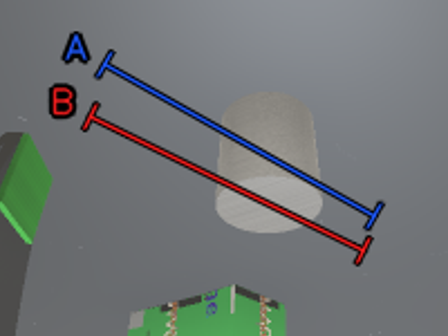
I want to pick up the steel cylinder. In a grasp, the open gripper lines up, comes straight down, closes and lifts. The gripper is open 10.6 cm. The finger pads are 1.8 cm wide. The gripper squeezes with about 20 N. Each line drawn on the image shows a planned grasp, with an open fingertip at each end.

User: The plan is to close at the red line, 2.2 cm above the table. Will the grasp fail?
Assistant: No
